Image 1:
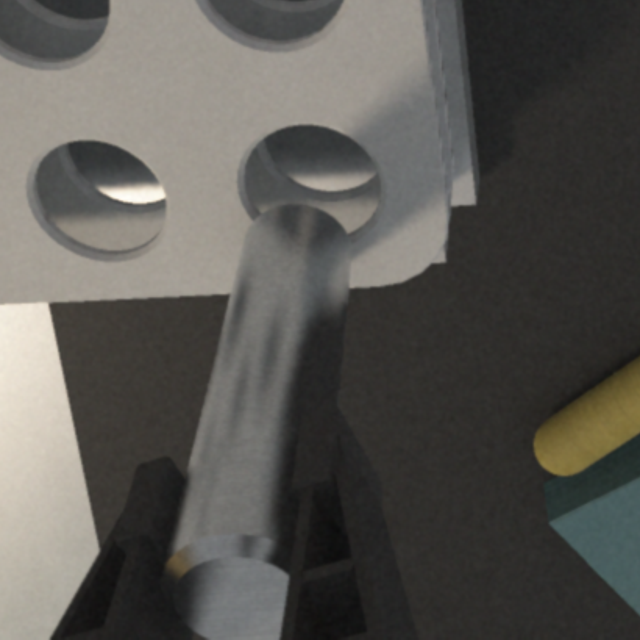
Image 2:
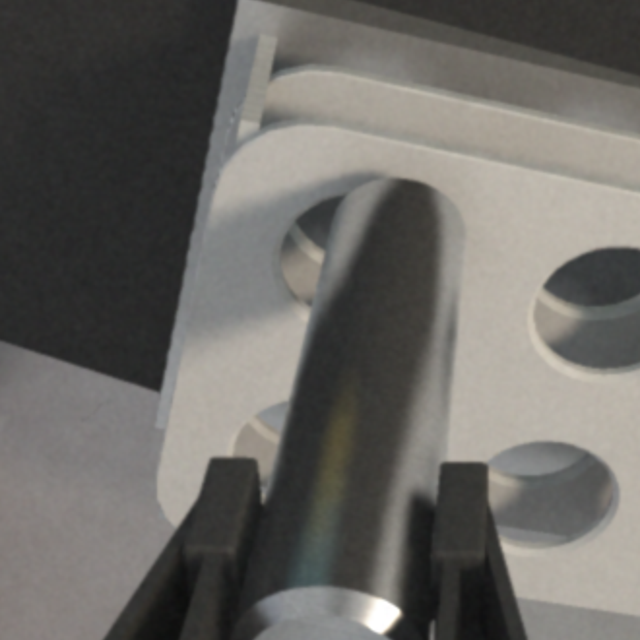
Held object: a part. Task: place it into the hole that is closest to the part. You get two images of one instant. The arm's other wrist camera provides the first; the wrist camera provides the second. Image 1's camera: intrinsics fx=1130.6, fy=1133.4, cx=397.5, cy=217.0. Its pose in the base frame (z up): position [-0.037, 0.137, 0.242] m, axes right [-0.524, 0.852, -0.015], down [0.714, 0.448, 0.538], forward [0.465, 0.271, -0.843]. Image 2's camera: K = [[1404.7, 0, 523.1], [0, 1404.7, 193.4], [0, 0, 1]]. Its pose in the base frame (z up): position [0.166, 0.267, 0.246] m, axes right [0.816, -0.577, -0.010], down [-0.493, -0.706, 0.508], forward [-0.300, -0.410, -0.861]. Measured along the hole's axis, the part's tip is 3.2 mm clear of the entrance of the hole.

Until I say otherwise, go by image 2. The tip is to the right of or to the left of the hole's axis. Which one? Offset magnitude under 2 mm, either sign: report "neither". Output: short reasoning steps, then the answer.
Tip at [400, 228], hole at [362, 267]
Gap along the axis ≈ 3.2 mm
Pushed straight in, it lands at [400, 217]
Its miss has a component of 36.2 px to the right
Scale that way ≈ 6.23 px/mm
Offset = 36.2 / 6.23 = 5.8 mm
Answer: right
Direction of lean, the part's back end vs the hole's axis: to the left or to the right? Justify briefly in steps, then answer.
Tip at [400, 228]
50 mm back along its center line: [364, 442]
If it were straight, that would be at [395, 442]
The difference has a component of 30.6 px to the left
At about 7.88 px/mm, that's 30.6 / 7.88 = 3.9 mm
Its back end leans asin(3.9 / 50) = 4° that way, so its tip points to the right
Answer: left
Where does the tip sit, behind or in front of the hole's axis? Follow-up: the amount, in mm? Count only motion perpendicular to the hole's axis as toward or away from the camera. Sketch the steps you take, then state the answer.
Image 2: tip at [400, 228], hole at [362, 267]
Image 1: tip at [298, 245], hole at [311, 188]
Let g be the gap along the axis, d the offset away from image 2's camera, and s the offset to the right in image 2
s ≈ 5.8 mm
In image 2 it looks -6.4 mm out along the axis: 0.57 g + 0.82 d - 0.02 s = -6.4
In image 1 it looks 11.3 mm out along the axis: 0.54 g - 0.69 d + 0.47 s = 11.3
Solving: g = 3.2 mm, d = -9.9 mm
Answer: 9.9 mm in front
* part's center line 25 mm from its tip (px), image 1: [285, 322]
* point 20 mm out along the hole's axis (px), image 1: [294, 247]
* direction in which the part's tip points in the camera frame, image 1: [0.02, -0.52, 0.85]
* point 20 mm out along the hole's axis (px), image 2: [357, 342]
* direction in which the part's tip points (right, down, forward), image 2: [0.02, -0.52, 0.85]
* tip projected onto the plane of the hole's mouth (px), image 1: [301, 236]
